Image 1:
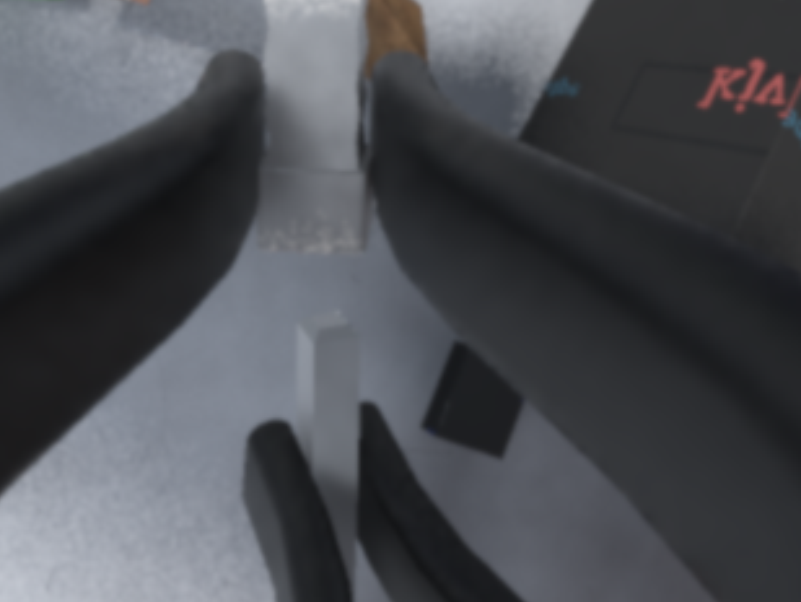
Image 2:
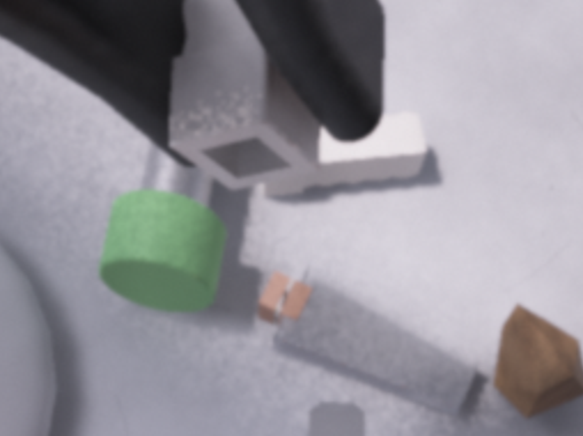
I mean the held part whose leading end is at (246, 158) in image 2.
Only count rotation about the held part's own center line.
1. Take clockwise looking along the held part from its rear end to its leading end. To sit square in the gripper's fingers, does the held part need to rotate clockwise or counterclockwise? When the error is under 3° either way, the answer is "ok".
counterclockwise
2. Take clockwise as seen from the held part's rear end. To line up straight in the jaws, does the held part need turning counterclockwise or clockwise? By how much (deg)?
counterclockwise, 7°
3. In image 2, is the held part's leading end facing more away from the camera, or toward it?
toward
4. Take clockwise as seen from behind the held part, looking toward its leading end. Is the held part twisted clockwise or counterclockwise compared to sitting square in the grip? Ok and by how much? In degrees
clockwise, 7°
